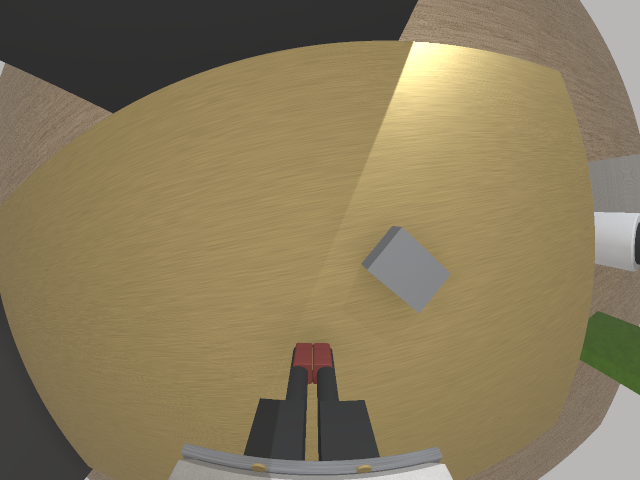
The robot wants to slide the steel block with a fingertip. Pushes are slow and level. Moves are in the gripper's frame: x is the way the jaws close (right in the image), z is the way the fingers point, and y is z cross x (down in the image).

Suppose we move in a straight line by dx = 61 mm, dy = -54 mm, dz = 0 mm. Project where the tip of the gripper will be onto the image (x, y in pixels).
(408, 276)

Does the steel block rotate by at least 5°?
Yes.

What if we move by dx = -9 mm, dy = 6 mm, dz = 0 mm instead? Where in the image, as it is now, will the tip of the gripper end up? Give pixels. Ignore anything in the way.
(299, 359)
